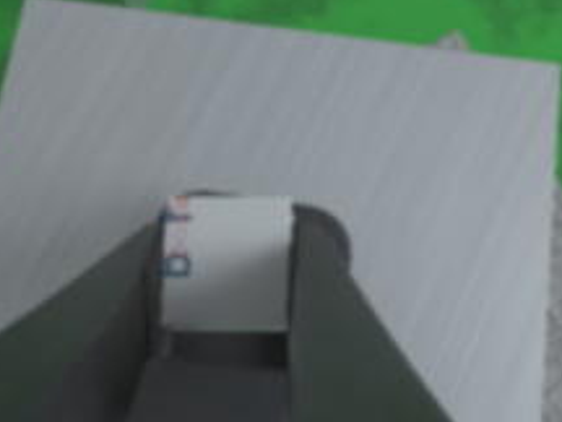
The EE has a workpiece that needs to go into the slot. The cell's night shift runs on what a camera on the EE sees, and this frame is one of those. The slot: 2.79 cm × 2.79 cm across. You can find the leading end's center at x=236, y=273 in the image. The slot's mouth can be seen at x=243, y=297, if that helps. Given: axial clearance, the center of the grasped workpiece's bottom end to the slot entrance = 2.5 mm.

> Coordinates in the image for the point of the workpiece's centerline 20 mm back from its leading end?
x=227, y=261
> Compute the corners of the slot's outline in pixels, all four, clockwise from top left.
x=192, y=225, x=314, y=242, x=296, y=372, x=168, y=353
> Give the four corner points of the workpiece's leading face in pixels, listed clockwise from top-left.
x=184, y=219, x=290, y=219, x=289, y=329, x=179, y=329
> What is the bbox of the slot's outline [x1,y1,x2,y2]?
[168, 225, 314, 372]
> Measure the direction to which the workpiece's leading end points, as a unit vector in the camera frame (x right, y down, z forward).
[0.00, 0.31, 0.95]
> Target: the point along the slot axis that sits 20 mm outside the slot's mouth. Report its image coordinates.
x=235, y=287
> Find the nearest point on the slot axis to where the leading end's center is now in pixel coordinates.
x=242, y=295
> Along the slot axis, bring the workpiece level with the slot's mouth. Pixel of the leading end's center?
x=236, y=274
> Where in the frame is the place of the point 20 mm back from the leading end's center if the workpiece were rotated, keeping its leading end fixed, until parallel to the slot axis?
x=227, y=261
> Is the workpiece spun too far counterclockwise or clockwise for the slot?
Counterclockwise
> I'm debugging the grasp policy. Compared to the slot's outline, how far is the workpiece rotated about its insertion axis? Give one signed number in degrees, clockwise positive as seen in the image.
-8°
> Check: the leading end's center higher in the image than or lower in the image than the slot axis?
Higher
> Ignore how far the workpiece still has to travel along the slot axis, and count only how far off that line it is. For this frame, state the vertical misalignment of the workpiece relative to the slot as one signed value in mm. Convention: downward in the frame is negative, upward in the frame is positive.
+5 mm
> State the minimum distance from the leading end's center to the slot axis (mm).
5 mm
